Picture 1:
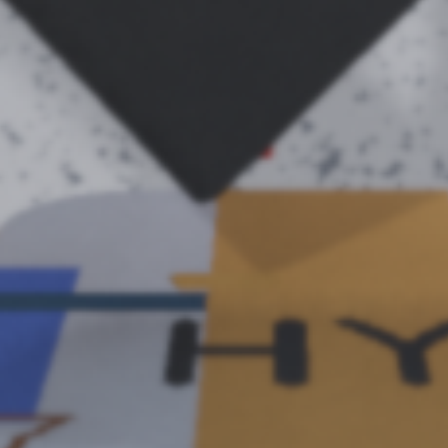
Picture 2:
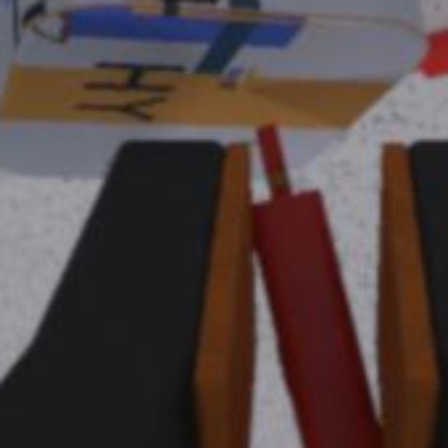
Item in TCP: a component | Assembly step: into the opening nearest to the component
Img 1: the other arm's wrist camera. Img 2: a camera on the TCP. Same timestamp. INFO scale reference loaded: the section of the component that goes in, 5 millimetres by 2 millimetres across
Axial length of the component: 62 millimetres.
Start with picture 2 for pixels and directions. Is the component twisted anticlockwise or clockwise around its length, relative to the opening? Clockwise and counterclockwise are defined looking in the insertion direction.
anticlockwise
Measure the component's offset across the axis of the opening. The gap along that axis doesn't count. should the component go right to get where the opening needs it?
no
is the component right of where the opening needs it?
yes
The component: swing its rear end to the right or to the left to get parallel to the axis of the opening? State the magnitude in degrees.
7 degrees left
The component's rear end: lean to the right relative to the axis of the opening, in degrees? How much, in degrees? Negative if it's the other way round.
7
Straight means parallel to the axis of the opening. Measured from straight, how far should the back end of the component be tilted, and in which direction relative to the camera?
3°, toward the camera
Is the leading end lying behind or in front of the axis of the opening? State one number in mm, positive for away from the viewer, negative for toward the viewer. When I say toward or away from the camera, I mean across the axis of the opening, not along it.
0.9
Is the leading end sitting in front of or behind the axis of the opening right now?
behind
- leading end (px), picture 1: [228, 159]
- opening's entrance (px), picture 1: [225, 281]
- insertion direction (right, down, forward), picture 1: [0.00, 1.00, 0.06]
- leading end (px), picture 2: [266, 132]
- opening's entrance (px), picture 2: [236, 79]
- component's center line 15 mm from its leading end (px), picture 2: [303, 285]
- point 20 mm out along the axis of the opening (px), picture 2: [257, 284]
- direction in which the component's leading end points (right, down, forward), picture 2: [-0.24, -0.95, 0.22]
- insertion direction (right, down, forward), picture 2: [-0.12, -0.96, 0.27]
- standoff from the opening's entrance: 5.3 mm
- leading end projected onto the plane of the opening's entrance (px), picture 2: [260, 80]
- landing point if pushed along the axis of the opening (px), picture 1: [228, 266]
